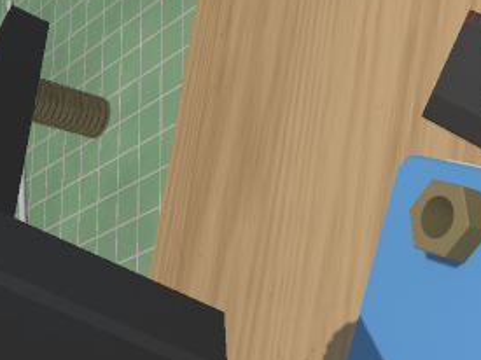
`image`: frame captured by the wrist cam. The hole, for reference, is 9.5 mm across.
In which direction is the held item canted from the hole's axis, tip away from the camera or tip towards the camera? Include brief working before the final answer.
Tip at [98, 118]
10 mm back along its center line: [53, 104]
If it were straight, that would be at [50, 105]
The difference has a component of 1.9 px towards the camera
At about 2.44 px/mm, that's 1.9 / 2.44 = 0.8 mm
Its back end leans asin(0.8 / 10) = 5° that way, so its tip points away from the camera
Final answer: Away

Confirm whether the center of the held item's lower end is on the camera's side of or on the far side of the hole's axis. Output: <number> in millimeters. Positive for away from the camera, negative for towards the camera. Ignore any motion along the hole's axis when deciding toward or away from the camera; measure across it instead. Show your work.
Tip at [98, 118], hole at [437, 217]
Gap along the axis ≈ 82.6 mm
Pushed straight in, it lands at [414, 206]
Its miss has a component of 24.5 px away from the camera
Scale that way ≈ 3.32 px/mm
Offset = 24.5 / 3.32 = 7.4 mm
Final answer: 7.4

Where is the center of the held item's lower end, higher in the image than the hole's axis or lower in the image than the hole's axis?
Higher
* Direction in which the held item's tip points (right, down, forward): [0.76, 0.25, 0.60]
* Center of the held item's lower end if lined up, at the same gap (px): [116, 128]
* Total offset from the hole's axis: 7.4 mm
